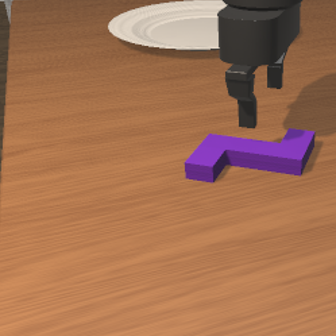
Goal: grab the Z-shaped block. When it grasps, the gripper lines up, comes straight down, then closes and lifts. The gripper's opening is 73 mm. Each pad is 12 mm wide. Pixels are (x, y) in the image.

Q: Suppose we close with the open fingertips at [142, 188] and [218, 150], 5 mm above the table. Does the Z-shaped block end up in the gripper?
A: No
